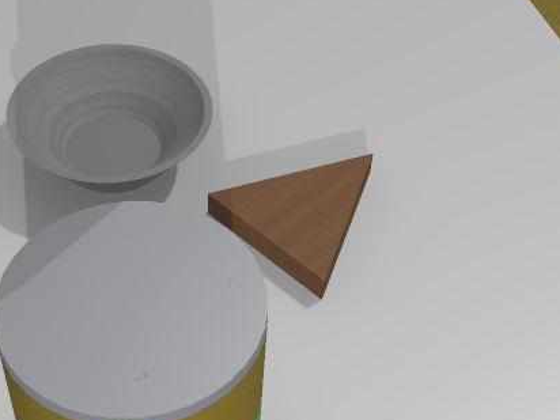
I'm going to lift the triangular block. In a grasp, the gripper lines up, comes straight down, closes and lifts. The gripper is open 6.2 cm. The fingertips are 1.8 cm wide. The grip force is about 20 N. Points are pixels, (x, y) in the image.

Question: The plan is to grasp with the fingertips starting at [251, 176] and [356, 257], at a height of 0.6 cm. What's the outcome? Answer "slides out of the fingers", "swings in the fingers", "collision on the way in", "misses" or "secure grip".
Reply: secure grip
